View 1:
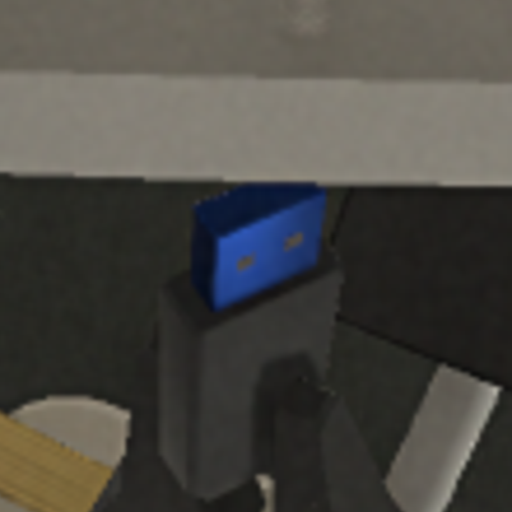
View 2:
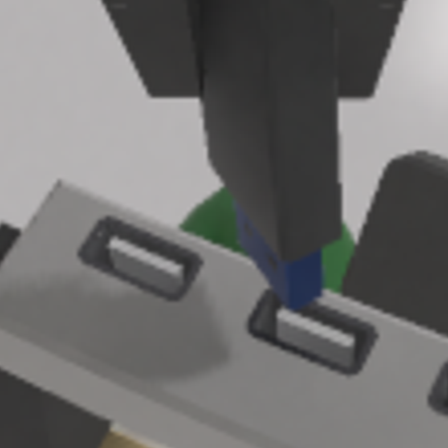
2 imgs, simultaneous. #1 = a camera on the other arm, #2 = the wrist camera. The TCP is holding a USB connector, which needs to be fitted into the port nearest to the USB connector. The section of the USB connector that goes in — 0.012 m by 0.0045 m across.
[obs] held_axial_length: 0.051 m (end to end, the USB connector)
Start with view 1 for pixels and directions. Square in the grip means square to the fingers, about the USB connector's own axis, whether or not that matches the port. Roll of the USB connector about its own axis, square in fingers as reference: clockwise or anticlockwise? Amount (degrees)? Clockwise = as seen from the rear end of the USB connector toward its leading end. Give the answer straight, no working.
31° anticlockwise

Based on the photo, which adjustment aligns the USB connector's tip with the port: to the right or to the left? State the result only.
Right

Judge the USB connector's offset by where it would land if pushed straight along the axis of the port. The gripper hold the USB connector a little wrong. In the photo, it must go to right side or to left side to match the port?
Right side

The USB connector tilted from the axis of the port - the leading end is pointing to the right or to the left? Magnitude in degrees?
6° right

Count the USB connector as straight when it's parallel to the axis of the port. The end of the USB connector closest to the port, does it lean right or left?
It leans right.

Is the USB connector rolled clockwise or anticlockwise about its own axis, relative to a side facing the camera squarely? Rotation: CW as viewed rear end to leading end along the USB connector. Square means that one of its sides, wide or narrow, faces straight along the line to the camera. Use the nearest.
Clockwise

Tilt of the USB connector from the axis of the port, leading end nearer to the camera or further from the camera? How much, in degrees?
7° further

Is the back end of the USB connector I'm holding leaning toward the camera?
Yes.

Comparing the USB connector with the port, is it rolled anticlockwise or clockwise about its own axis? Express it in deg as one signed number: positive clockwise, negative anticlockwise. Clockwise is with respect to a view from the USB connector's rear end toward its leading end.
34
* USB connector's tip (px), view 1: (260,196)
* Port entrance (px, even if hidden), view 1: (309,129)
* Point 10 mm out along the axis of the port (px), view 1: (310,190)
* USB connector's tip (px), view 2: (281,269)
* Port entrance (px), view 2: (311,330)
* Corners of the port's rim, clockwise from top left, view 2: (272,292), (370,332), (352,369), (252,328)
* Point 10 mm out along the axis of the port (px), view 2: (310,290)
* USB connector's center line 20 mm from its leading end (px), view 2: (269,148)
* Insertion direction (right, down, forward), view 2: [0.00, 0.63, 0.78]
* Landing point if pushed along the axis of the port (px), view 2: (283,304)
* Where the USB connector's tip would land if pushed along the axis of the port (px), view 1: (257,145)
